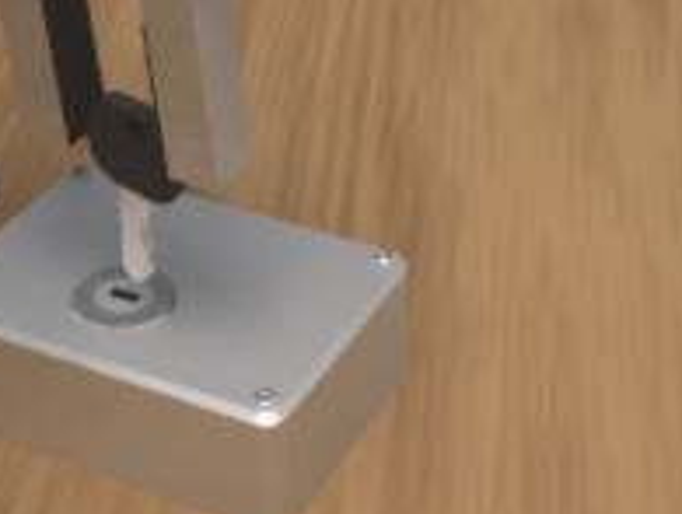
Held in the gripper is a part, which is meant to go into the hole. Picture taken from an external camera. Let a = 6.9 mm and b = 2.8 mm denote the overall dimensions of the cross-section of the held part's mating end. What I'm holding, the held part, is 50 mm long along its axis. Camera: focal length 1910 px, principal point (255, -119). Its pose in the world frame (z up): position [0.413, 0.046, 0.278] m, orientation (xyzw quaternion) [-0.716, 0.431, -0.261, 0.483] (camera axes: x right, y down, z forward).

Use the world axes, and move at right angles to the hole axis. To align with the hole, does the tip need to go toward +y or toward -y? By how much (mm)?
5.3 mm +y

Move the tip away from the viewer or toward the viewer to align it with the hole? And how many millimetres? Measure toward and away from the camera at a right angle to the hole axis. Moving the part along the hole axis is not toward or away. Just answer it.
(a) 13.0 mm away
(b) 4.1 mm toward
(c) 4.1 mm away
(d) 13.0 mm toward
c

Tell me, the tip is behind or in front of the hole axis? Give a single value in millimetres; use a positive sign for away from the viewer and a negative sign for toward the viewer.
-4.1

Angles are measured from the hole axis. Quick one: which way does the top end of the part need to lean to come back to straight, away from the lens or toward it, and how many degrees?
Away from the lens, 15°

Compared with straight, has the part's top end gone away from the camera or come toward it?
Toward

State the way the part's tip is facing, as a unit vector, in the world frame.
[0.17, 0.19, -0.97]

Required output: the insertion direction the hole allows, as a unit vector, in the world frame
[0.00, 0.00, -1.00]

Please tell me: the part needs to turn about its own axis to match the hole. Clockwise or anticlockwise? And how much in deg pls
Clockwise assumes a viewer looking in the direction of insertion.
Unclear from this view: probably between 7° clockwise and 36° anticlockwise. A closer look or another angle would help.

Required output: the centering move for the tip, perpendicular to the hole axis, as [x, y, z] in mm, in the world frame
[1.2, 5.3, 0.0]

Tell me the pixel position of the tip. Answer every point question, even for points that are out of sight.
(139, 275)

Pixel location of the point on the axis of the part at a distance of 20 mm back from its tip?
(138, 210)

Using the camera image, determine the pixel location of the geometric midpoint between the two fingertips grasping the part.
(136, 145)

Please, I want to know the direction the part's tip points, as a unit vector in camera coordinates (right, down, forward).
[-0.04, 0.79, 0.61]

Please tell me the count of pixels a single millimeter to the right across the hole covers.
4.6

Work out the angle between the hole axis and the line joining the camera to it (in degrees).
55

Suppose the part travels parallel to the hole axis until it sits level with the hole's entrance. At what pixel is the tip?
(141, 304)

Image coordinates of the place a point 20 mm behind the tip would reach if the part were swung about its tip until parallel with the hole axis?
(132, 195)
